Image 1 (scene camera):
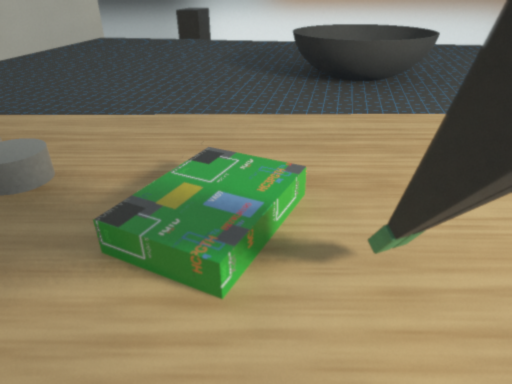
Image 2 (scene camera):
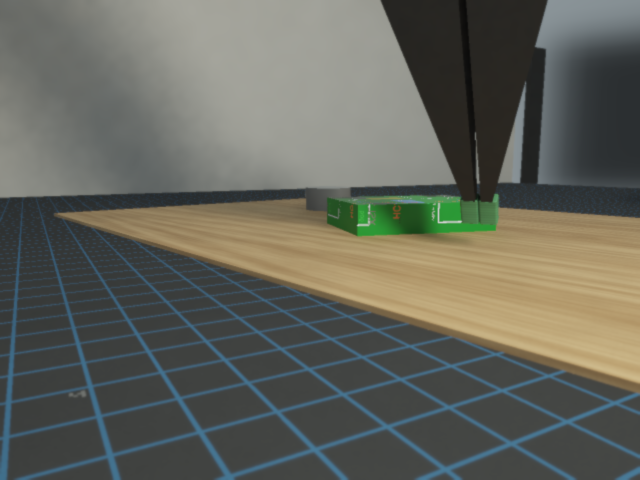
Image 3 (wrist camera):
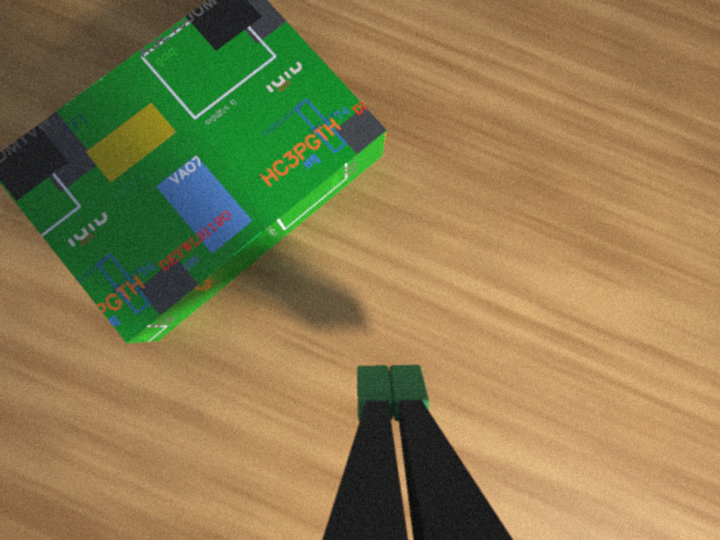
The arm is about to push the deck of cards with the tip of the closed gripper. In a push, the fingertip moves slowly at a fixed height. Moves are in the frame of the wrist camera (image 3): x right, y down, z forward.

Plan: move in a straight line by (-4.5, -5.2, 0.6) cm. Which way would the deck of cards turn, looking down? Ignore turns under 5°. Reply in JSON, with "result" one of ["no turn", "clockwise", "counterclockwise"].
{"result": "no turn"}

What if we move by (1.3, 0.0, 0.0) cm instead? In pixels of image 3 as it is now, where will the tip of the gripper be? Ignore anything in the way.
(434, 374)

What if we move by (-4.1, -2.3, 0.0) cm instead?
(241, 291)
